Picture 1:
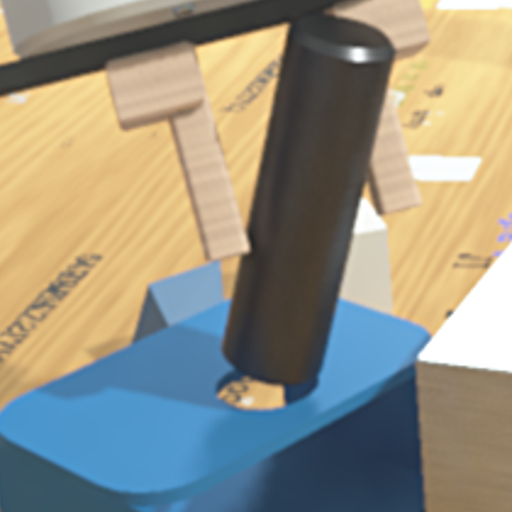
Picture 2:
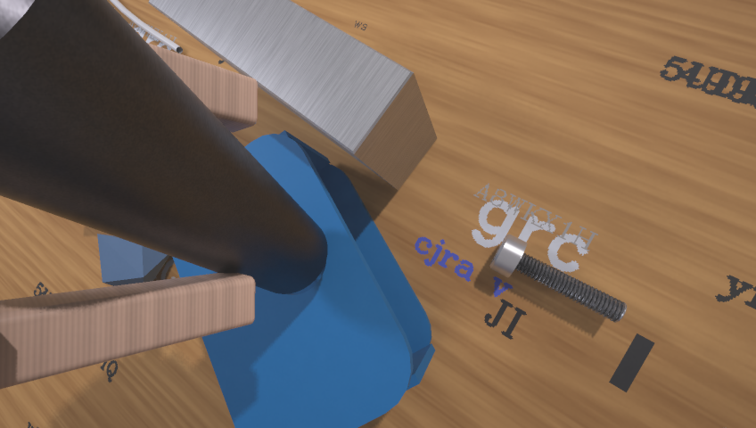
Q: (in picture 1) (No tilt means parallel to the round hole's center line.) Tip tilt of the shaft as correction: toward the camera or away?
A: As correction, the tip should be tilted 5° toward the camera.
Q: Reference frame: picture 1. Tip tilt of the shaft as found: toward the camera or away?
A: As found, the tip is tilted 5° away from the camera.
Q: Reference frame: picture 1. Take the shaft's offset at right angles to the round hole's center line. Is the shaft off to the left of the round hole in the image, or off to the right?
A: It's off to the right.
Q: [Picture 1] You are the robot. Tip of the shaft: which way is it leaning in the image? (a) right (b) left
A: b
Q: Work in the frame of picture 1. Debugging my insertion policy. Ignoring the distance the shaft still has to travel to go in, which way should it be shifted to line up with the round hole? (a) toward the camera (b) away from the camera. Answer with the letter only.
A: b
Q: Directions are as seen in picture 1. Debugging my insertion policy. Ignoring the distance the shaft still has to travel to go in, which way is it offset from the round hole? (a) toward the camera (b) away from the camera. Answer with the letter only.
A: a
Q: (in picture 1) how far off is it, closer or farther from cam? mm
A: closer, 3.9 mm
